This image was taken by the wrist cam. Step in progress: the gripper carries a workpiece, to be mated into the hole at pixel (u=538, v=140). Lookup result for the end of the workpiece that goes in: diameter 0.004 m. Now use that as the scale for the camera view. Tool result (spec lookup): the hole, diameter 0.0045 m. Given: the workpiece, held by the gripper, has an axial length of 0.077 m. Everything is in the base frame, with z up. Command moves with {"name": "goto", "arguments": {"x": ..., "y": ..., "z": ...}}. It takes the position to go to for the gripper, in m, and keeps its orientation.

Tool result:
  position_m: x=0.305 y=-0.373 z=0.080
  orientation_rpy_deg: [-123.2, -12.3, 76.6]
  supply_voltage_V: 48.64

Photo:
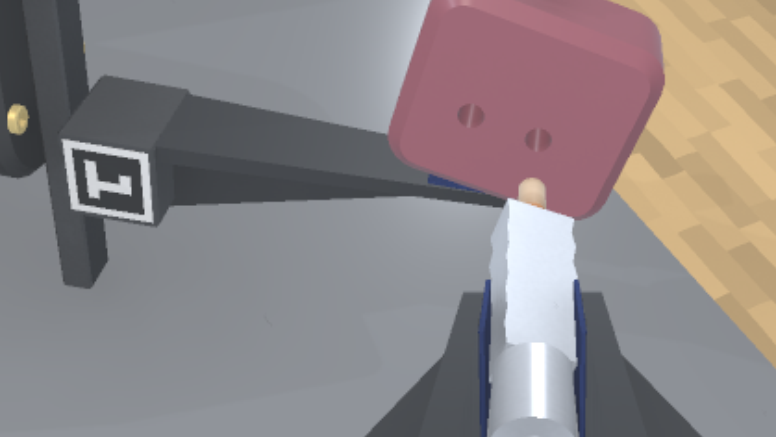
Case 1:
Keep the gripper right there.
{"name": "goto", "arguments": {"x": 0.305, "y": -0.373, "z": 0.080}}
